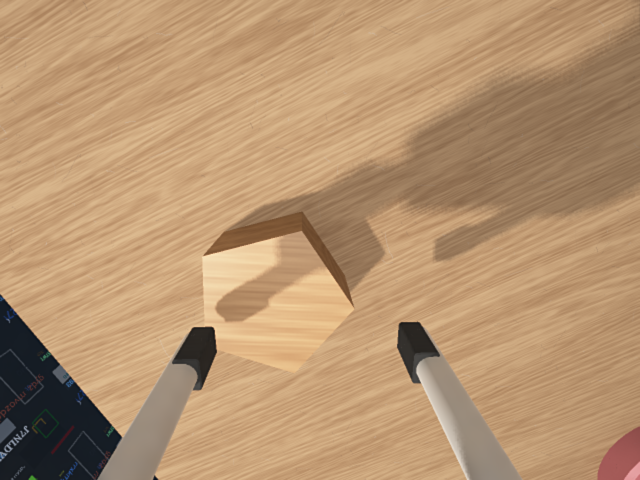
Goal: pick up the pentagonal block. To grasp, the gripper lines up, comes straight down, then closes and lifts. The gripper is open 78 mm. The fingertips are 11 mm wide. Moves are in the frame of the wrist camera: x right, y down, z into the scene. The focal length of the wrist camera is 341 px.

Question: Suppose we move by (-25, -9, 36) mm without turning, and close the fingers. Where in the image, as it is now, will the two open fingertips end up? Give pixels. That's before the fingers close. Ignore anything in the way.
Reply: (189, 302) and (335, 299)

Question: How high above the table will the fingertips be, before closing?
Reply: 21 mm

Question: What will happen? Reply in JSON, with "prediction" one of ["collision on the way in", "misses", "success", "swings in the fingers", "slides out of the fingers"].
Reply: {"prediction": "collision on the way in"}

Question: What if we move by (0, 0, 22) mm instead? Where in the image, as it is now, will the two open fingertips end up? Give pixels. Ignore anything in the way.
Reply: (229, 327) and (387, 323)

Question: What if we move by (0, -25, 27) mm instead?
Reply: (232, 274) and (385, 272)

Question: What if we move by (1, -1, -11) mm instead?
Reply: (209, 344) and (405, 339)

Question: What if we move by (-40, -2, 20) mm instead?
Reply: (146, 323) and (306, 319)
